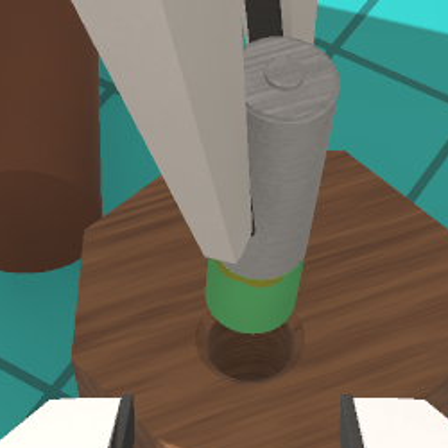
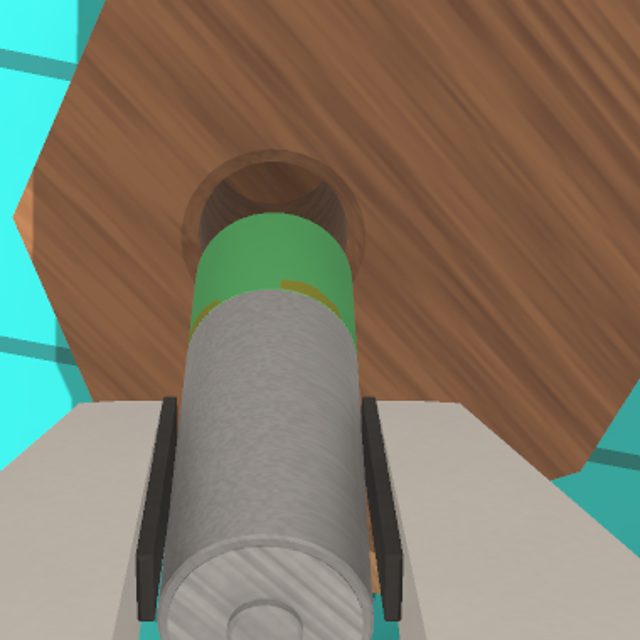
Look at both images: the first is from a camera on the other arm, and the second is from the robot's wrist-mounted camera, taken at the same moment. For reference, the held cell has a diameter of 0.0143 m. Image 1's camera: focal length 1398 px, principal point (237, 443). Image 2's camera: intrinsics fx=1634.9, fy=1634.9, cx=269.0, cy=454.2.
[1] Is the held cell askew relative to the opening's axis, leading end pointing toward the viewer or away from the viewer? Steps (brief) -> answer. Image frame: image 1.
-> If it were straight, the held cell would be seen about 36° from end-on
It's seen about 34° from end-on
Its rear end leans 36 - 34 = 2° toward the viewer, so its leading end points away from the viewer
Answer: Away

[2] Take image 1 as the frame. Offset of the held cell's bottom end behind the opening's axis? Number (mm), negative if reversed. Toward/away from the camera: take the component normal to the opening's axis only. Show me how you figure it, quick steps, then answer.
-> Image 1: leading end at (250, 296), opening at (250, 337)
Image 2: leading end at (273, 282), opening at (273, 239)
Let g be the gap along the axis, d the offset away from image 1's camera, and s the offset to the right in image 1
s ≈ 0.1 mm
In image 1 it looks 6.5 mm out along the axis: 0.56 g + 0.83 d = 6.5
In image 2 it looks 0.1 mm across the axis (right is positive): 0.93 d + 0.37 s = 0.1
Solving: g = 11.5 mm, d = 0.1 mm
Answer: 0.1

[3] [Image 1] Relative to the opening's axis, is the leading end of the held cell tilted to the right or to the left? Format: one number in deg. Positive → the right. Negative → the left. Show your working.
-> Leading end at (250, 296)
50 mm back along its center line: (283, 77)
If it were straight, that would be at (246, 62)
The difference has a component of 37.0 px to the right
At about 7.95 px/mm, that's 37.0 / 7.95 = 4.7 mm
Its rear end leans asin(4.7 / 50) = 5° that way, so its leading end points to the left
Answer: -5

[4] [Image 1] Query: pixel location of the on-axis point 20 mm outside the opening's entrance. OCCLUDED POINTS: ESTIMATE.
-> (248, 263)

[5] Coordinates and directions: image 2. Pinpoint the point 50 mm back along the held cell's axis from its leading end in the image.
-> (265, 626)

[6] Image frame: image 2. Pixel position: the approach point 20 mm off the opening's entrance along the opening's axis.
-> (272, 316)

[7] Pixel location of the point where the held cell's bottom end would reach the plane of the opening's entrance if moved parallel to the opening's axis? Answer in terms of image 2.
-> (274, 240)

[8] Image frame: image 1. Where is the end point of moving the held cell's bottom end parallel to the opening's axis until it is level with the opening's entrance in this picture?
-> (250, 337)

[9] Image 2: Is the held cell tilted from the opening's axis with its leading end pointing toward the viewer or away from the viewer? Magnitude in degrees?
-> Toward, 6 deg

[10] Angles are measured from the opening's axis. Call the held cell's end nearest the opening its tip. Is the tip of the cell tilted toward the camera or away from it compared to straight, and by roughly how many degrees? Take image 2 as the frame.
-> Toward the camera, 6°
